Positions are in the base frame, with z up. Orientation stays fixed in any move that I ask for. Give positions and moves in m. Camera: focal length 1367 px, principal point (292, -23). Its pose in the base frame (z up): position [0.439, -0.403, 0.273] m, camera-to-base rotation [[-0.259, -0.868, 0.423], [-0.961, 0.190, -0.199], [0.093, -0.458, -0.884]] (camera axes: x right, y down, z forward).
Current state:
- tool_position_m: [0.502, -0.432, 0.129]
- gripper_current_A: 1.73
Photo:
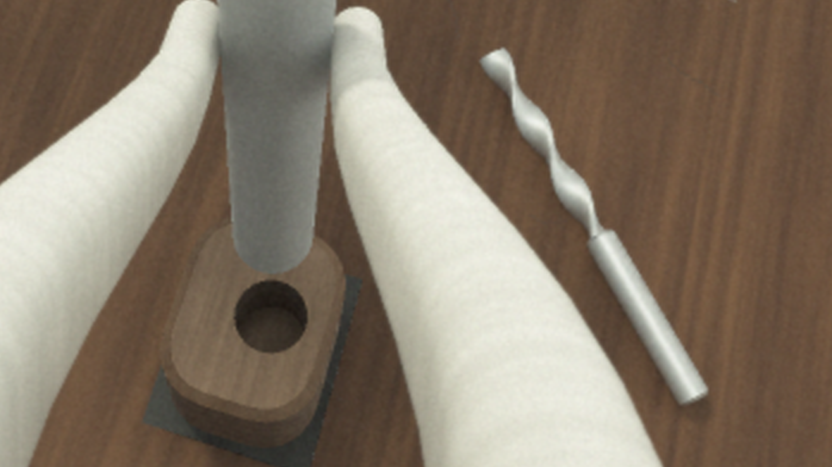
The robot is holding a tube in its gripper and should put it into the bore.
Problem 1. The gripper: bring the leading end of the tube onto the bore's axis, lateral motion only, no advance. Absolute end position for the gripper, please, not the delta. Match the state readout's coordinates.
[0.498, -0.431, 0.129]
